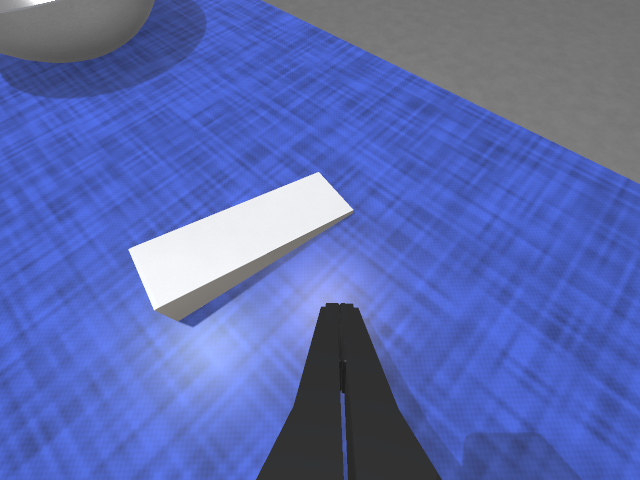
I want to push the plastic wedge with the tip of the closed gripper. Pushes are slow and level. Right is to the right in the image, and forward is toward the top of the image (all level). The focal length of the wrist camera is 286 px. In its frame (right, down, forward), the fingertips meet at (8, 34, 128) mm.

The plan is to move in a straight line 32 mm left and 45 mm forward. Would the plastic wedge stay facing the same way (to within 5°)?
No

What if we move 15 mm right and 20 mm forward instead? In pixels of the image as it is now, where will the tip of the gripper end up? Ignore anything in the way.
(369, 273)
